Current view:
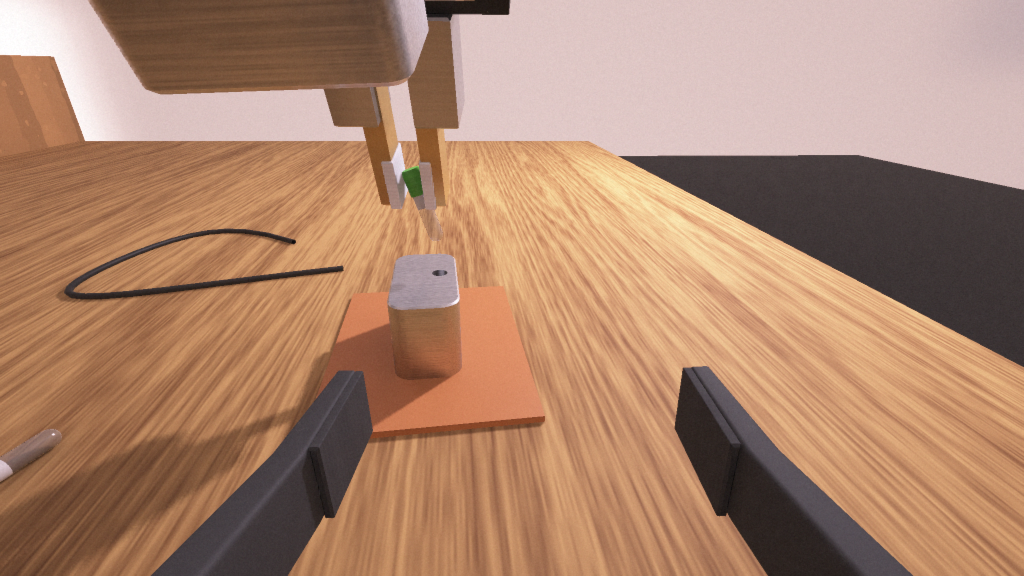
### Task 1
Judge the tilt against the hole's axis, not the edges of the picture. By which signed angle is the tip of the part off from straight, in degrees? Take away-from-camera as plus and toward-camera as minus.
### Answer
-4°
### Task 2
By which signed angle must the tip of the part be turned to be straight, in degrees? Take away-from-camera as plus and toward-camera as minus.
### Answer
+4°
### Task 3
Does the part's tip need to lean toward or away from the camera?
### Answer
It needs to lean away from the camera.
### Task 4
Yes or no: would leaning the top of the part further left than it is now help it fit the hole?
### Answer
no
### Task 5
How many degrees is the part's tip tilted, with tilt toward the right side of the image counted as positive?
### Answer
18°
